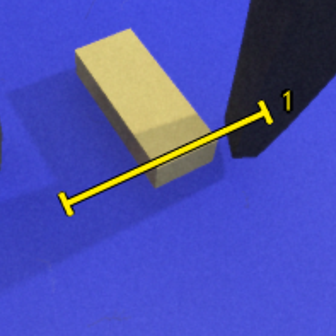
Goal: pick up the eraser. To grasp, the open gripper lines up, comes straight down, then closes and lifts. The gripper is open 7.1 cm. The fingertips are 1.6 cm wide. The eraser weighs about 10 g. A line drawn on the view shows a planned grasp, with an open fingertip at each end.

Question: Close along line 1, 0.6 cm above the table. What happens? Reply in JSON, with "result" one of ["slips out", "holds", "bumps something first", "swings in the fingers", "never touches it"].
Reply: {"result": "holds"}
